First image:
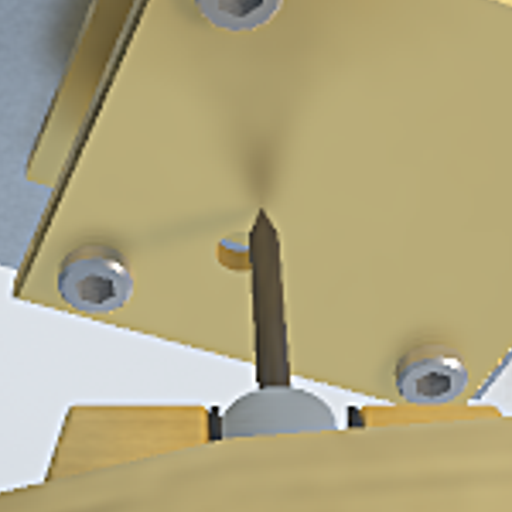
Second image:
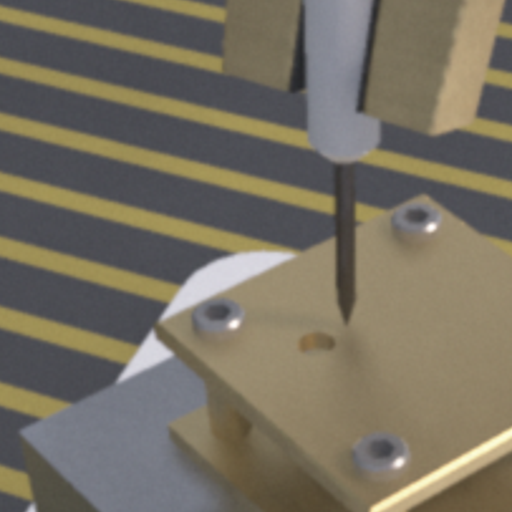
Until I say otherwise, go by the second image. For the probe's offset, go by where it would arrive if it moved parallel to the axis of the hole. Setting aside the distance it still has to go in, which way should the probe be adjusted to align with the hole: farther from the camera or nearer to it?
Nearer
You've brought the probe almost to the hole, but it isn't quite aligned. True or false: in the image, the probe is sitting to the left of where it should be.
False
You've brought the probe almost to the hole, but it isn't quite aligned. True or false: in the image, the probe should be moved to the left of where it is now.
True
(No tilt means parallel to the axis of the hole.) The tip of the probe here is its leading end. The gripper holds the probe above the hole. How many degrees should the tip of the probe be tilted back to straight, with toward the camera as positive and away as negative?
-4.2°
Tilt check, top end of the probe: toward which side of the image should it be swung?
Left
